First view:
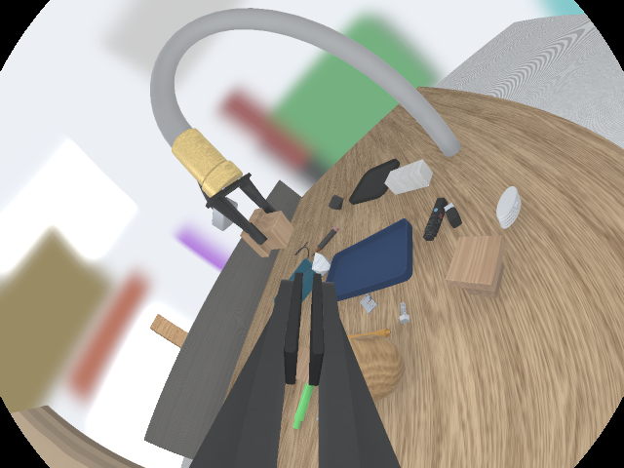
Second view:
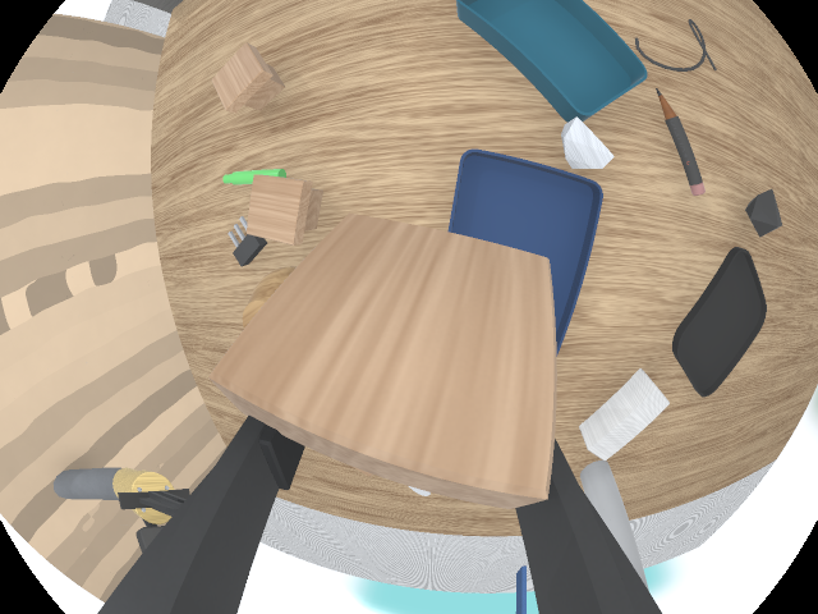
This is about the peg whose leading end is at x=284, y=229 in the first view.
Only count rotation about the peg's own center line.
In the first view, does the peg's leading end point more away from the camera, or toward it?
Toward

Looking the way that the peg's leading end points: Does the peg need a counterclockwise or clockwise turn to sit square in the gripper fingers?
Counterclockwise

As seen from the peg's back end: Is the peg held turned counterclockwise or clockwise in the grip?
Clockwise

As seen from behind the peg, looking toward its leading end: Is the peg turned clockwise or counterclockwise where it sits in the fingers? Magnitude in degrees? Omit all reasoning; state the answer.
16° clockwise

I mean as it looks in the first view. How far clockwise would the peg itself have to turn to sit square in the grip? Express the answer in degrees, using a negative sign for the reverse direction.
16
